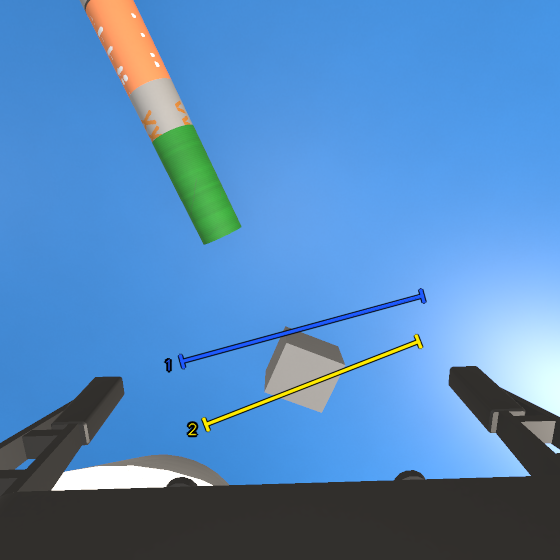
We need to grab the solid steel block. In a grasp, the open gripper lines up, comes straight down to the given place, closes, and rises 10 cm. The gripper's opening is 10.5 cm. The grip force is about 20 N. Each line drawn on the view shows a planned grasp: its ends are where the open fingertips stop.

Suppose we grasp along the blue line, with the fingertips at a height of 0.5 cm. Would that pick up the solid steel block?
No.
